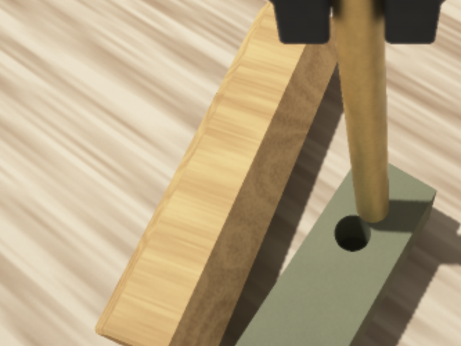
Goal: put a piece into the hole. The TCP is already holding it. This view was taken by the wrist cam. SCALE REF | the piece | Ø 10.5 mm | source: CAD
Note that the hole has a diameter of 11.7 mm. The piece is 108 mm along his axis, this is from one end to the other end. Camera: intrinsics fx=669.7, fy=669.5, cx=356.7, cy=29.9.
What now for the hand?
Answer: Swing the piece's rear end 2.8 degrees right and 3.8 degrees toward the camera, pivoting on its leading end. Shift the piece 6.1 mm left and 6.5 mm toward the camera. Then push it straight in.
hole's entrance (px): (352, 233)
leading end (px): (372, 206)
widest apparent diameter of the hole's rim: 37 px
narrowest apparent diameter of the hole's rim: 36 px
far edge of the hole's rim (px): (353, 215)
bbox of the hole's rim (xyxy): [334, 215, 370, 251]
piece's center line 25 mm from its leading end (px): (370, 171)
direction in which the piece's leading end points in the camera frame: [0.05, 0.61, 0.79]
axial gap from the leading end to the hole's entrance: 6.5 mm
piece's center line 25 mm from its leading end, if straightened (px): (374, 176)
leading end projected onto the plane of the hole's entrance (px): (372, 213)
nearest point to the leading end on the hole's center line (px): (352, 226)
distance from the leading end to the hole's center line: 9.0 mm
